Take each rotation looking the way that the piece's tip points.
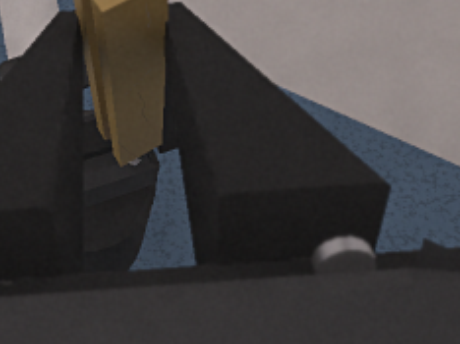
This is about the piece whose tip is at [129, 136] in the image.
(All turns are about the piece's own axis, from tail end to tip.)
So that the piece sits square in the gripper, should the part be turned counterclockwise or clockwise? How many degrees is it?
clockwise, 27°
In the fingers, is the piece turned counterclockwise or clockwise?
counterclockwise
